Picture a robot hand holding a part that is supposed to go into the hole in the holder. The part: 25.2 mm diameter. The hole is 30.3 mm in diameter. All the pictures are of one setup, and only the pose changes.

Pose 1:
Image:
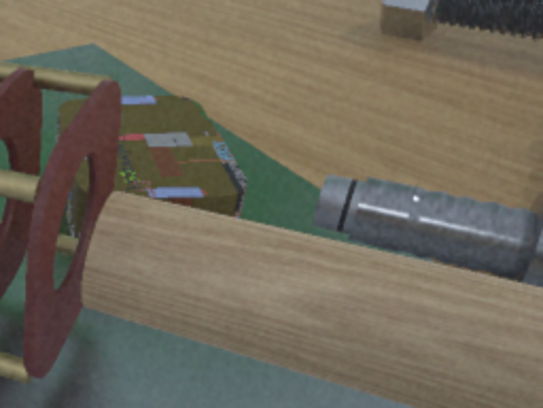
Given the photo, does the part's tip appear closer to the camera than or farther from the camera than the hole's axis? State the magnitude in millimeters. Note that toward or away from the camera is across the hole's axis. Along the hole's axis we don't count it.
Closer, 0.3 mm
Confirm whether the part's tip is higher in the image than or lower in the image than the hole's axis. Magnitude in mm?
Lower, 3.8 mm
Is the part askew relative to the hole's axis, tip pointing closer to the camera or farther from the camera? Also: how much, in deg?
Farther, 1.7 degrees
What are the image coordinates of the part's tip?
[102, 249]

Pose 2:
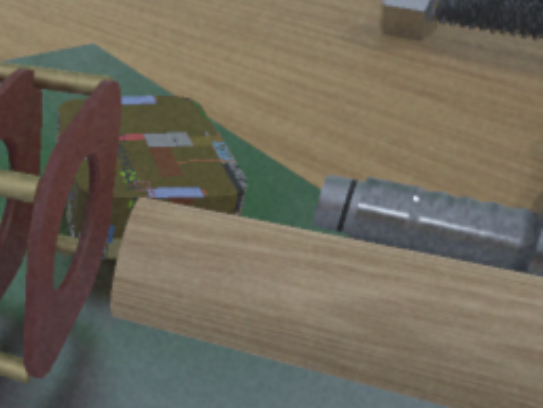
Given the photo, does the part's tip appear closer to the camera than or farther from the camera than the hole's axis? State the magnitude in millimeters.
Closer, 0.8 mm
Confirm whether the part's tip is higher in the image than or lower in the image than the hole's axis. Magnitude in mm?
Lower, 4.1 mm
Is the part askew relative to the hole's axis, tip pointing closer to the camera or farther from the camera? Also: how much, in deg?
0.0 degrees
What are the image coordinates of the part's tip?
[128, 256]

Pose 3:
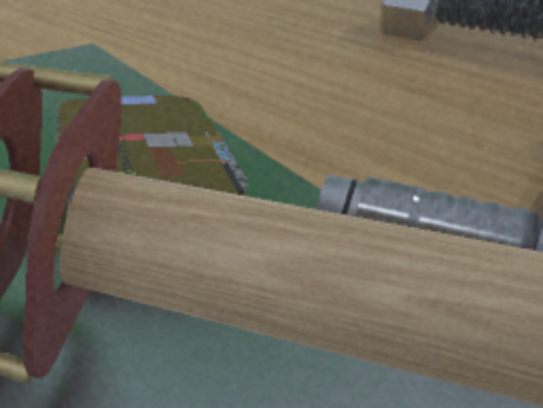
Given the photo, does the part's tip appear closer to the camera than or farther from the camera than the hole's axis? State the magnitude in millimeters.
0.0 mm
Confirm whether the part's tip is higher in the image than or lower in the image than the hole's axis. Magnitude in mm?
0.0 mm
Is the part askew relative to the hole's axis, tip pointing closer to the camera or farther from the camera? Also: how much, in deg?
0.0 degrees
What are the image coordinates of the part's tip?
[78, 225]

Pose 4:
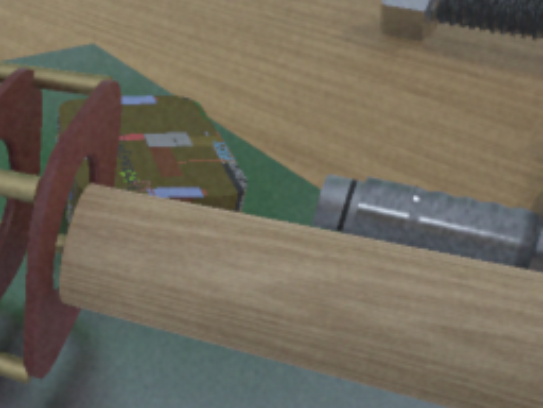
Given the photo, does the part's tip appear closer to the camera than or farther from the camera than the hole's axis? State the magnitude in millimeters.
Closer, 5.4 mm
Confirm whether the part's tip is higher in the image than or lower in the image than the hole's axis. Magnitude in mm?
Lower, 3.7 mm
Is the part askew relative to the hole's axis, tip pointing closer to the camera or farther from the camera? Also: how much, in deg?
0.0 degrees
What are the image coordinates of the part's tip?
[78, 243]

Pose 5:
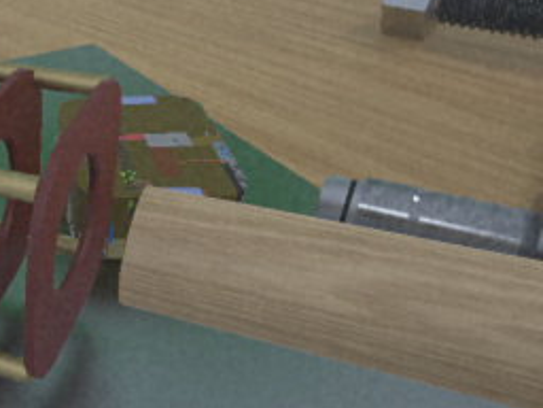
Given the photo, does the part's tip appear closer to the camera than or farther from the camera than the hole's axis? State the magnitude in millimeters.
Farther, 1.6 mm
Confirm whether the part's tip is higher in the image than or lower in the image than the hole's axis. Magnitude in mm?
Lower, 1.4 mm
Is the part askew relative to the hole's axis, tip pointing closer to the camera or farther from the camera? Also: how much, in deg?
Farther, 0.1 degrees
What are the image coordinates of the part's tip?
[135, 244]
